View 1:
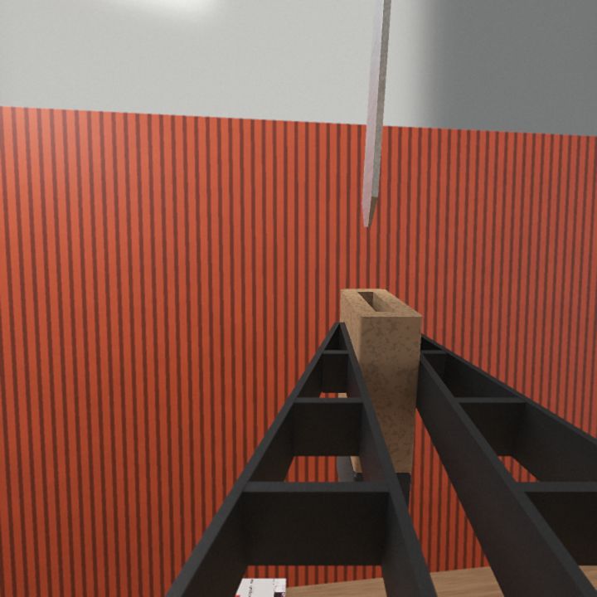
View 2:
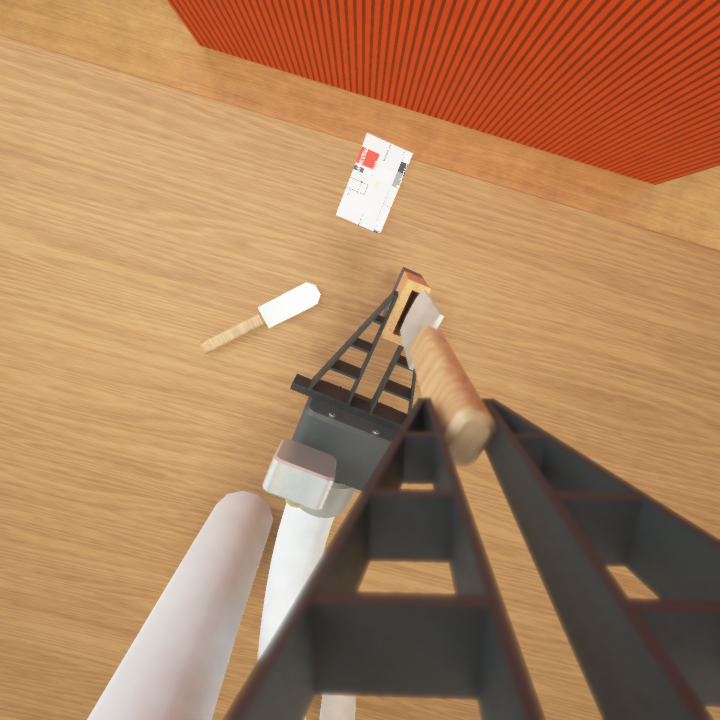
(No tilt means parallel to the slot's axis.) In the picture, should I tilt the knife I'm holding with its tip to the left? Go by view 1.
No
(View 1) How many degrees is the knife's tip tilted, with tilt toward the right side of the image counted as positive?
-1.5°
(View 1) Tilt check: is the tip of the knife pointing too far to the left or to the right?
left
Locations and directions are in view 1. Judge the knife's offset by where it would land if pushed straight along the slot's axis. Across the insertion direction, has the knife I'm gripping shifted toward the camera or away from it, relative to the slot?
It has shifted away from the camera.
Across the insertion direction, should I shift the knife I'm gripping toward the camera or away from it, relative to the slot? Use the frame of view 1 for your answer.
I should shift it toward the camera.
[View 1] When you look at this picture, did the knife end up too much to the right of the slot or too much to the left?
left
